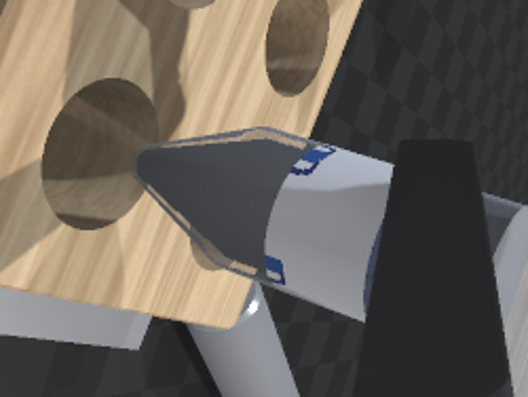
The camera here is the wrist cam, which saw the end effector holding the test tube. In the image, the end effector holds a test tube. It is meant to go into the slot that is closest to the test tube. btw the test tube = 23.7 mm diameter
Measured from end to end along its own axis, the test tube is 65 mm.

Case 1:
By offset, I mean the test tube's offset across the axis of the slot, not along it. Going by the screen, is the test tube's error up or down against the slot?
The error is up on the screen.
